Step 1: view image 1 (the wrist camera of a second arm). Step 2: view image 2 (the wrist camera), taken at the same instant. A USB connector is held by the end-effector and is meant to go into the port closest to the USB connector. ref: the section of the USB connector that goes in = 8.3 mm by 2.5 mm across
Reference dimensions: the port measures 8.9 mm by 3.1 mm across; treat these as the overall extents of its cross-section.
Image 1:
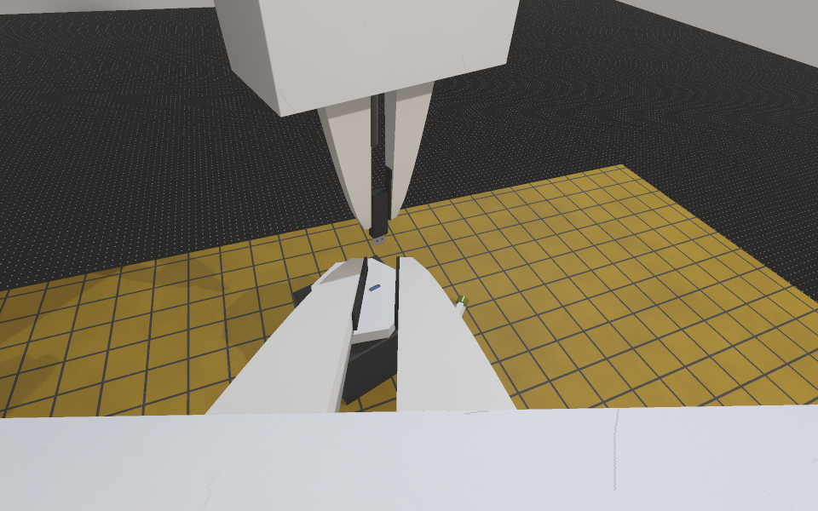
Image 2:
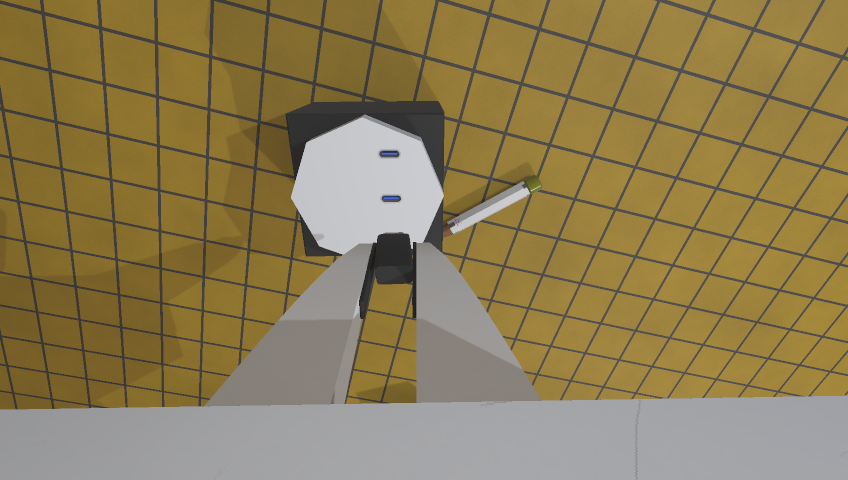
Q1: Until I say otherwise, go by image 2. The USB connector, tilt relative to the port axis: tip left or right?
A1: left
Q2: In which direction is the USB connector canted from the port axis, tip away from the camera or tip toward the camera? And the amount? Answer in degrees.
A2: away, 6.3 deg
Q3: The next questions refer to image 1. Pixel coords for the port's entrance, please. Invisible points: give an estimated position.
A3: (374, 287)
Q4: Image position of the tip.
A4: (378, 243)
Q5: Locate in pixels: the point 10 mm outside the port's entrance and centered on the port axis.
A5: (374, 278)
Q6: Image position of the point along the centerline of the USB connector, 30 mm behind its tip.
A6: (378, 201)
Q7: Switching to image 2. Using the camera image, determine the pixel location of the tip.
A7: (393, 235)
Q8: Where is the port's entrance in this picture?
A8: (391, 198)
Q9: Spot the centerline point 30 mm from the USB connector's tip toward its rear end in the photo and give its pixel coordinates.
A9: (394, 266)
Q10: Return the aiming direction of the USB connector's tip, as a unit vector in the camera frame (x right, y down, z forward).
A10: [-0.08, -0.32, 0.95]
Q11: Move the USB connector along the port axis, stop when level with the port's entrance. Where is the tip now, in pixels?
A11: (398, 199)
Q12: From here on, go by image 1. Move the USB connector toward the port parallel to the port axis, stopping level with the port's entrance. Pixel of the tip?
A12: (379, 286)
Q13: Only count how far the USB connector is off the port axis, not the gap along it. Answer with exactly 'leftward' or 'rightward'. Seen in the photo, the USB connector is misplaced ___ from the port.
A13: rightward
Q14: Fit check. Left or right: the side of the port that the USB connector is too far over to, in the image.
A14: Right
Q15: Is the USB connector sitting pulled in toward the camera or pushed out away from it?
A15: Pushed out away from the camera, 1.2 mm.
